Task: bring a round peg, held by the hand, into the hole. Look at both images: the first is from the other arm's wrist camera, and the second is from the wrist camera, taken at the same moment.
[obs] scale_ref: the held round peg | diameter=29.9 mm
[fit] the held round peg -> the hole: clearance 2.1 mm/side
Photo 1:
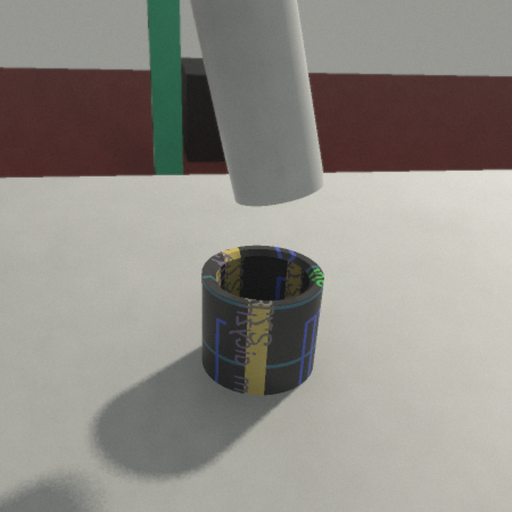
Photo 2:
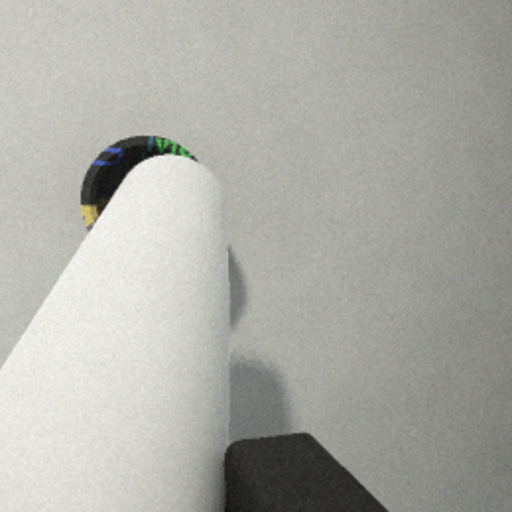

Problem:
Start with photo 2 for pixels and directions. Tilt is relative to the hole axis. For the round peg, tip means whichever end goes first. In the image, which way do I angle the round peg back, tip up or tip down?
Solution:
Tip down
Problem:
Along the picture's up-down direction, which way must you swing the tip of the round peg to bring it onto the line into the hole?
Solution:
Downward
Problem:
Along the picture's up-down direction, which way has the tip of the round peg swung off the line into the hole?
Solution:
Upward
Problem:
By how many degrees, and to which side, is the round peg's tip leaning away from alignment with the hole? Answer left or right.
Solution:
11 degrees, right
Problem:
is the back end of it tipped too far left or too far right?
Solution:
left
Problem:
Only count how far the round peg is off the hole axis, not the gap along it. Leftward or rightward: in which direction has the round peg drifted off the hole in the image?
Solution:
Rightward
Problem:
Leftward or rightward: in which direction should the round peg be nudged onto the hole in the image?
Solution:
Leftward
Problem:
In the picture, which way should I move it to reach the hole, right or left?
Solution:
left
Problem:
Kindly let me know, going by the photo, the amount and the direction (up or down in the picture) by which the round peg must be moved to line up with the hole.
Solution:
Down, 1.9 mm
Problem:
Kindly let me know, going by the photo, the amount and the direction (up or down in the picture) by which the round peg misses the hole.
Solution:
Up, 1.9 mm
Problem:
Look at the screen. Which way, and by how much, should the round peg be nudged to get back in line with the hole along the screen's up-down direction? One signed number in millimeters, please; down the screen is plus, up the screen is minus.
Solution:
+1.9 mm
